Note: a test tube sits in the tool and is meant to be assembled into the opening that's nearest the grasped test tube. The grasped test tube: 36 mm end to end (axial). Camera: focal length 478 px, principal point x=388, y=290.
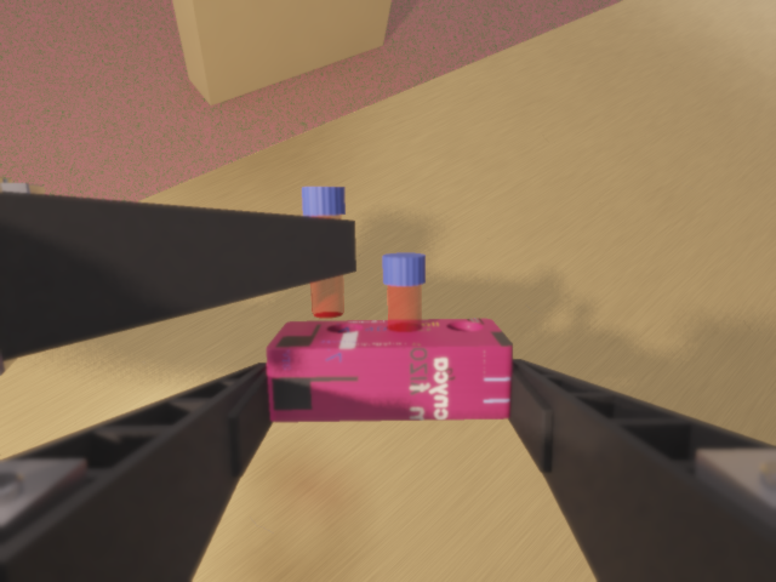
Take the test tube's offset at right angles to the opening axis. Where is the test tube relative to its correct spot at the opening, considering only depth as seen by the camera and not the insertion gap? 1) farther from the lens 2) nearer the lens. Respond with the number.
1
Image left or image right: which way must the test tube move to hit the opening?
Image right
